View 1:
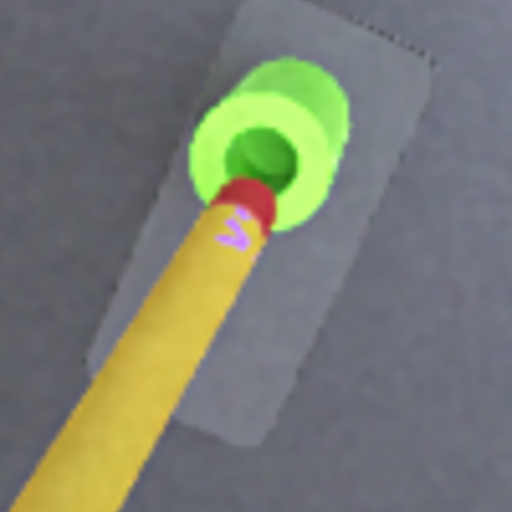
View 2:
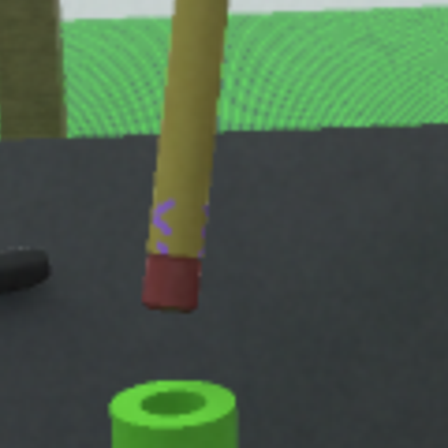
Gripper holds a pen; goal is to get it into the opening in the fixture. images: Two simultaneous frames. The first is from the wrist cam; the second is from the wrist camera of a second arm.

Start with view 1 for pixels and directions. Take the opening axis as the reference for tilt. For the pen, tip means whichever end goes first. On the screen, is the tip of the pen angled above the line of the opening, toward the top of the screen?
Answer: Yes
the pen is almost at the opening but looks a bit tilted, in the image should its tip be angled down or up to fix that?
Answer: its tip should be angled down.
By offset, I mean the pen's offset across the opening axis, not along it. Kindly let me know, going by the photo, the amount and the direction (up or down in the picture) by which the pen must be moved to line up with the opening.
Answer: Up, 3.0 mm
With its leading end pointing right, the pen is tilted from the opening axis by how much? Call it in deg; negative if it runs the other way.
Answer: +9
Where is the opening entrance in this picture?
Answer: [261, 163]
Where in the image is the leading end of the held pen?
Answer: [248, 203]
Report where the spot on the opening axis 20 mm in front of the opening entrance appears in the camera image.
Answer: [244, 189]
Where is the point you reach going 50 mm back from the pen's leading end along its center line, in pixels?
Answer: [135, 393]
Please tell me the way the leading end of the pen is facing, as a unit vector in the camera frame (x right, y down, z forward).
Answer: [0.15, -0.49, 0.86]
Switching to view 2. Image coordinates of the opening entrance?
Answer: [173, 403]
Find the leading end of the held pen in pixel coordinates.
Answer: [168, 310]
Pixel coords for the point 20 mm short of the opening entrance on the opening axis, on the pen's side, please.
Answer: [168, 296]
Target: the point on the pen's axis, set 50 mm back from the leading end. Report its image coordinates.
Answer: [198, 32]
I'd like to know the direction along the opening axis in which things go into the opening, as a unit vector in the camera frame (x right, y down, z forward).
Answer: [0.04, 0.98, 0.20]
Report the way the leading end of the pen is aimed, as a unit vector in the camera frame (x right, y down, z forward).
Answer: [-0.10, 0.99, -0.07]
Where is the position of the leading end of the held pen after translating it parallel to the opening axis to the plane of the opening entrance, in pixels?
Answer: [172, 396]
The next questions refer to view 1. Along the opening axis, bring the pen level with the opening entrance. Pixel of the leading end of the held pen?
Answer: [261, 181]
